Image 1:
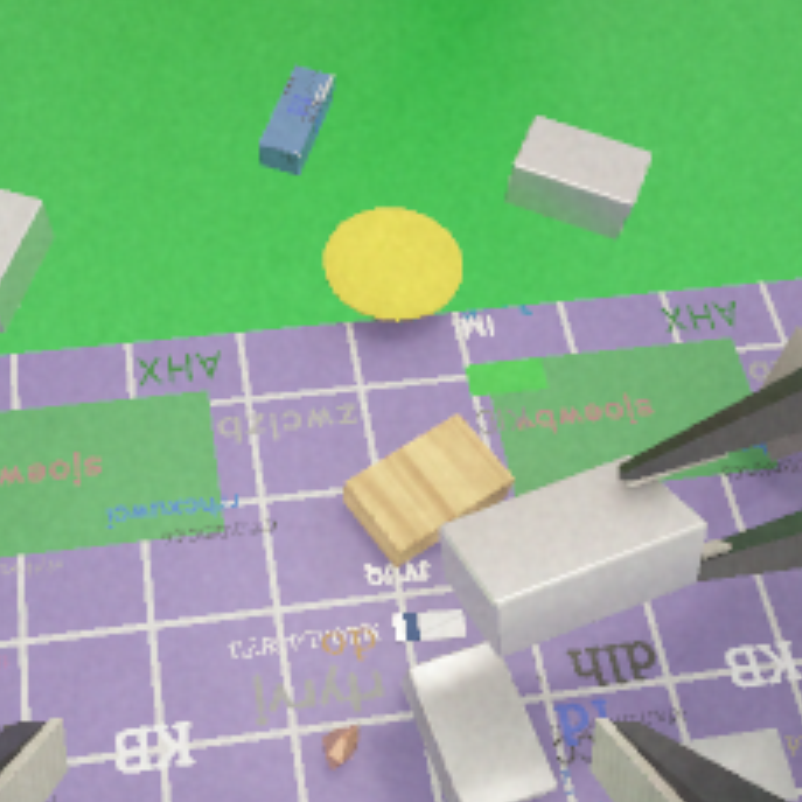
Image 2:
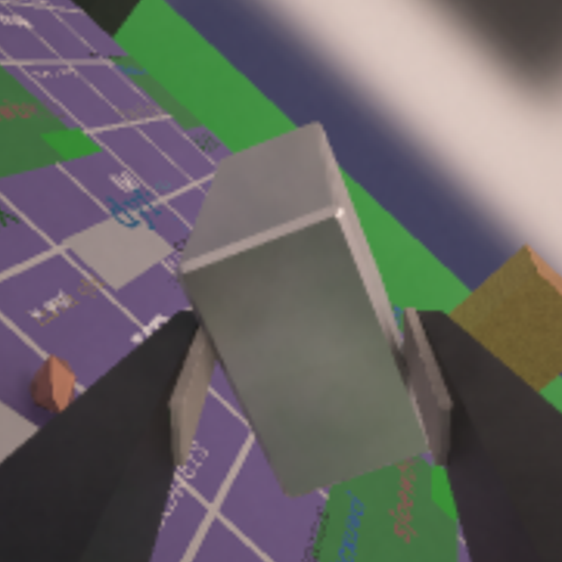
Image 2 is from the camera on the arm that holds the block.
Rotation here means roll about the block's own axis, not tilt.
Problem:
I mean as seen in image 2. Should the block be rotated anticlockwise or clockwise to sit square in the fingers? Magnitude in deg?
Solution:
Clockwise, 21.5°
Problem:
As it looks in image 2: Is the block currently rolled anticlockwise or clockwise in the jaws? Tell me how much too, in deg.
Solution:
Anticlockwise, 21.5°
